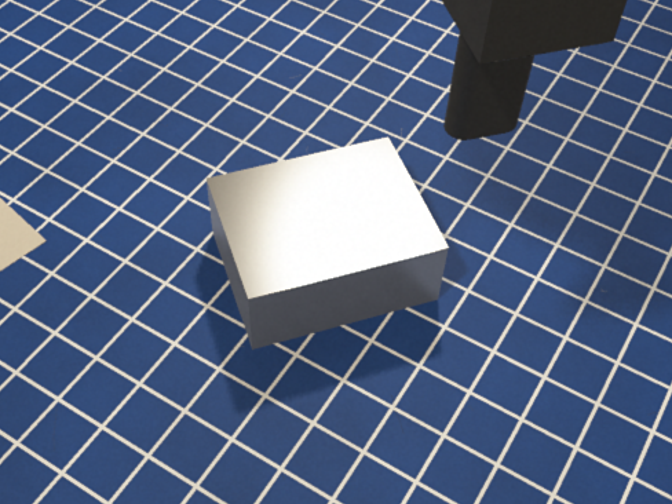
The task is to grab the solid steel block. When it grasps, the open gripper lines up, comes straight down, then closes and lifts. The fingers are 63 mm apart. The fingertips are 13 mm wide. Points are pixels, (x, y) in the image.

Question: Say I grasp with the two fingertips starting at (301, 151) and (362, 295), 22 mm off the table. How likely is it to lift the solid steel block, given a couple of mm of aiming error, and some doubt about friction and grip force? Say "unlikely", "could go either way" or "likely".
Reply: likely
